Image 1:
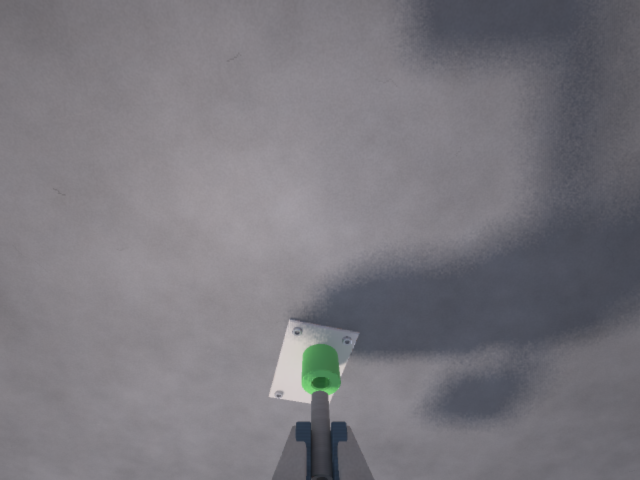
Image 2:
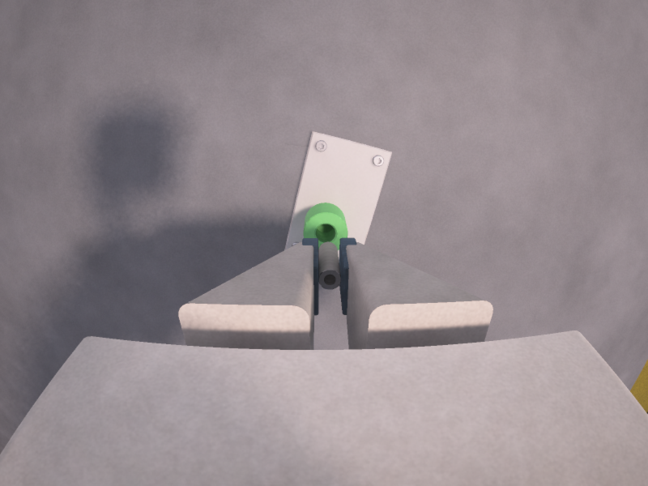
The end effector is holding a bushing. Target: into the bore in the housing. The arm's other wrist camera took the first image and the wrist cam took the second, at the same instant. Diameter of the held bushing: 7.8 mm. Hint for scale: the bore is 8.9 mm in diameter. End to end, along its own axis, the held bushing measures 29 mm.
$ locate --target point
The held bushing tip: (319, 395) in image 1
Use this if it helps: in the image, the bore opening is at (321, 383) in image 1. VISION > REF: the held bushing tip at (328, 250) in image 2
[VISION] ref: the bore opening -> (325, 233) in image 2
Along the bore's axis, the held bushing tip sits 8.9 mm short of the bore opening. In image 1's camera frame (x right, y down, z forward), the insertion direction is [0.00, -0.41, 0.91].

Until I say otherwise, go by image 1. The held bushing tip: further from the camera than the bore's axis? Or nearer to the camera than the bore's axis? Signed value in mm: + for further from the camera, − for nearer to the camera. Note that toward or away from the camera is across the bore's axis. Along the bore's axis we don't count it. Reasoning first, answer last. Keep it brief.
Image 1: leading end at (319, 395), bore at (321, 383)
Image 2: leading end at (328, 250), bore at (325, 233)
Let g be the gap along the axis, d the offset away from image 1's camera, and s the offset to the right in image 1
s ≈ -0.8 mm
In image 1 it looks 4.7 mm out along the axis: 0.81 g + 0.58 d = 4.7
In image 2 it looks 7.1 mm out along the axis: 0.36 g - 0.93 d - 0.02 s = 7.1
Solving: g = 8.8 mm, d = -4.2 mm
Answer: -4.2

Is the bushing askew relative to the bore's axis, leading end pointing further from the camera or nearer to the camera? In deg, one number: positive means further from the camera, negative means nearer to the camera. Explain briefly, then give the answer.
Leading end at (319, 395)
20 mm back along its center line: (321, 448)
If it were straight, that would be at (321, 447)
The difference has a component of 1.8 px further from the camera
At about 1.49 px/mm, that's 1.8 / 1.49 = 1.2 mm
Its tail end leans asin(1.2 / 20) = 3° that way, so its leading end points nearer to the camera
Answer: -3
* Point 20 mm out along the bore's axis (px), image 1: (322, 428)
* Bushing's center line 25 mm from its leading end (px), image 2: (329, 275)
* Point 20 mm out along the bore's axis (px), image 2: (326, 252)
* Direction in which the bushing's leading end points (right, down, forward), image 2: [0.00, -0.34, 0.94]
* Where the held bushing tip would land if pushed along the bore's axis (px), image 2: (327, 242)
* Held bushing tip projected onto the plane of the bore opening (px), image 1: (319, 378)
